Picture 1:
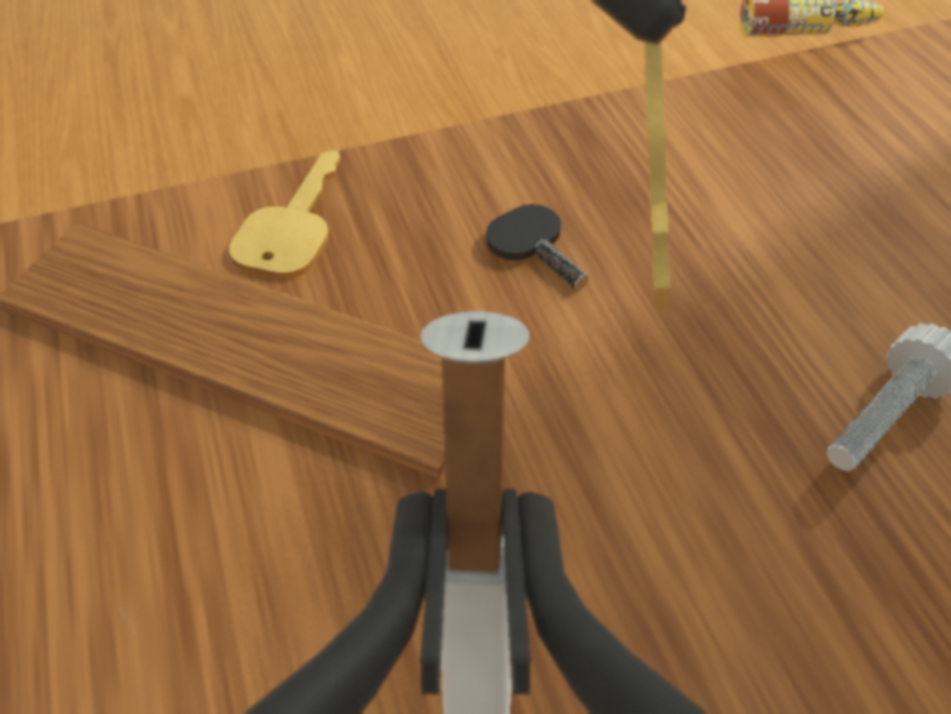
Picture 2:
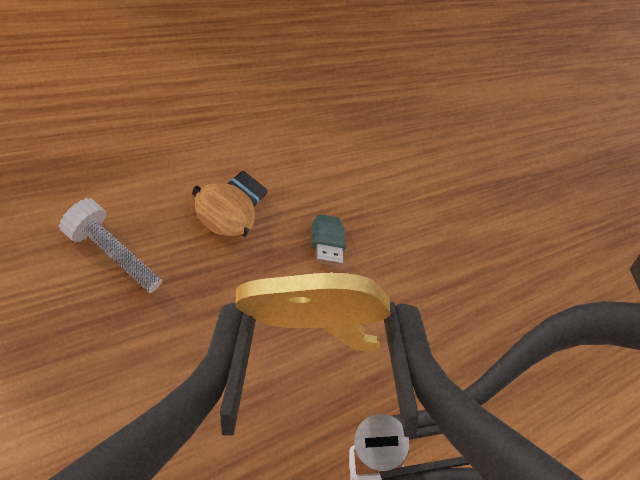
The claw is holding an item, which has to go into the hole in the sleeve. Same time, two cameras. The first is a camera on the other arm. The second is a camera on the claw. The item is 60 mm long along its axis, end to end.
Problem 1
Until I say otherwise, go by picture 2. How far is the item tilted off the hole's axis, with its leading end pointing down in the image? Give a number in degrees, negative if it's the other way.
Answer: -6

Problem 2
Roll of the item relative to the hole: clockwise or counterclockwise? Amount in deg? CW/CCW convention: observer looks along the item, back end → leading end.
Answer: clockwise, 5 degrees

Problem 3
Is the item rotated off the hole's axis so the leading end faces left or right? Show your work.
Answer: Leading end at [371, 347]
50 mm back along its center line: [308, 298]
If it were straight, that would be at [379, 265]
The difference has a component of 72.0 px left
At about 5.26 px/mm, that's 72.0 / 5.26 = 13.7 mm
Its back end leans asin(13.7 / 50) = 16° that way, so its leading end points right
Answer: right

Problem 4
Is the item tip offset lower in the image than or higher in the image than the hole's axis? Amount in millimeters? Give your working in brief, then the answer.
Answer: Leading end at [371, 347], hole at [381, 441]
Gap along the axis ≈ 4.2 mm
Pushed straight in, it lands at [371, 352]
Its miss has a component of 89.2 px up in the image
Scale that way ≈ 3.84 px/mm
Offset = 89.2 / 3.84 = 23.2 mm
Answer: higher, 23.2 mm
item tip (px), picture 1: [662, 308]
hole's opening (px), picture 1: [475, 335]
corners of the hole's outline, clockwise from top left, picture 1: [468, 320], [486, 321], [481, 350], [462, 350]
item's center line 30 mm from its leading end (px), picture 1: [652, 54]
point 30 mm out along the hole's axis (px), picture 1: [472, 94]
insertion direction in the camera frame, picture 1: [0.01, 0.88, 0.47]
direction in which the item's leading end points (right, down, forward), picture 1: [0.08, 0.98, 0.20]
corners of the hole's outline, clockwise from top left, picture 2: [364, 438], [397, 435], [398, 445], [365, 447]
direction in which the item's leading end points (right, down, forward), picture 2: [0.32, 0.35, 0.88]
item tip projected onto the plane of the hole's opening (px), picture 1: [659, 339]

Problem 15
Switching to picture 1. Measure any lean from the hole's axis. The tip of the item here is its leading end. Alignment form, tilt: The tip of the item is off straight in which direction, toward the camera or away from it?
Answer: The tip is off straight by 16° toward the camera.

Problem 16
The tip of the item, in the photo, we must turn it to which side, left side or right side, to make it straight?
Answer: left

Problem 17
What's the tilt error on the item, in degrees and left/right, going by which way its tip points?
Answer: 6° right
